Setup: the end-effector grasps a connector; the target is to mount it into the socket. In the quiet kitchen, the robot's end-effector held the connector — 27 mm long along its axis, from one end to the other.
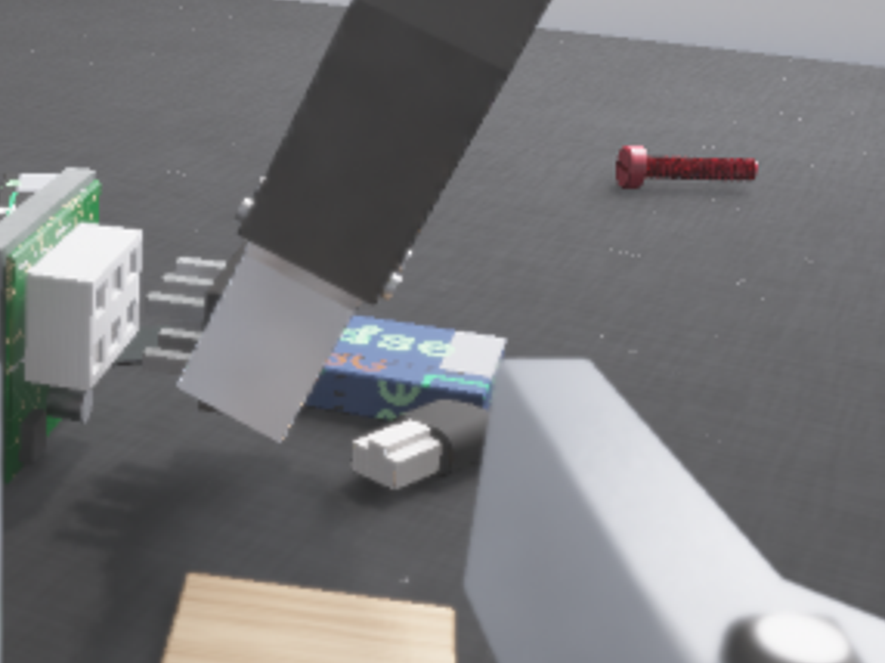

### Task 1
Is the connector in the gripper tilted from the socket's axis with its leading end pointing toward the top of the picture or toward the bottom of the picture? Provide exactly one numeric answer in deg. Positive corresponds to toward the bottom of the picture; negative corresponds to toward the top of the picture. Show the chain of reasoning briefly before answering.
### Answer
Leading end at [161, 311]
10 mm back along its center line: [208, 318]
If it were straight, that would be at [208, 318]
The difference has a component of 0.0 px toward the top of the picture
At about 4.84 px/mm, that's 0.0 / 4.84 = 0.0 mm
Its tail end leans asin(0.0 / 10) = 0° that way
=> 0
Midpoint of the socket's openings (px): [116, 308]
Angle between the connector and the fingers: 68°
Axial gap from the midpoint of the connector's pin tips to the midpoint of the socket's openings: 9.8 mm
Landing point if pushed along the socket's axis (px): [116, 305]
